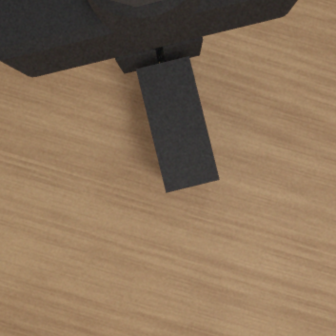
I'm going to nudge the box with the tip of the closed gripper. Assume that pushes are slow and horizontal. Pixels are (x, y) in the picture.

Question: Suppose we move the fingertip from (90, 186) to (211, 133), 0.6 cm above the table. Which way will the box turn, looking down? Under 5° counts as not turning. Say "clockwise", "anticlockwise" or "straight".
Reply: anticlockwise
